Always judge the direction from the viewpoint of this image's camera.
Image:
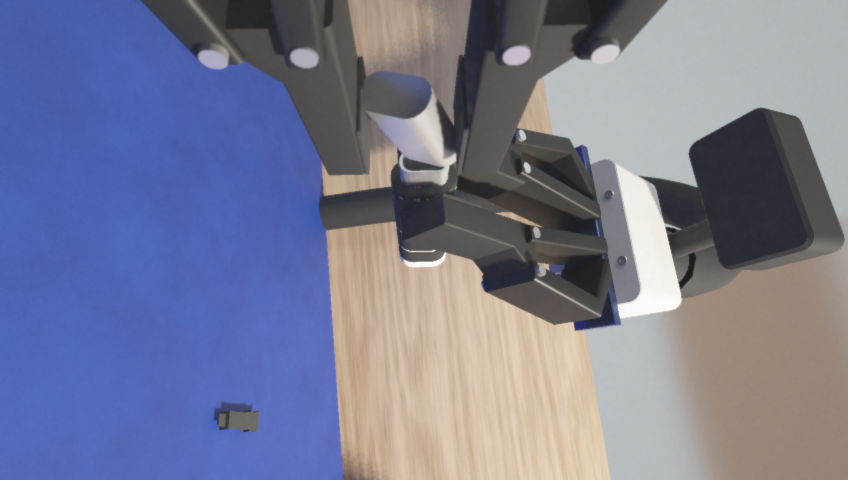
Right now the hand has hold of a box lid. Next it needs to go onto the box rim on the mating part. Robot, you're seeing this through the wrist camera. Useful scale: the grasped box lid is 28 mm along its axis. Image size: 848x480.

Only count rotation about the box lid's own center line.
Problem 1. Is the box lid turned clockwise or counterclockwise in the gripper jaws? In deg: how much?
clockwise, 24°

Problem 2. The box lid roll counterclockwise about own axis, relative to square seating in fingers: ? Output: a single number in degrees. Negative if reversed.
-24
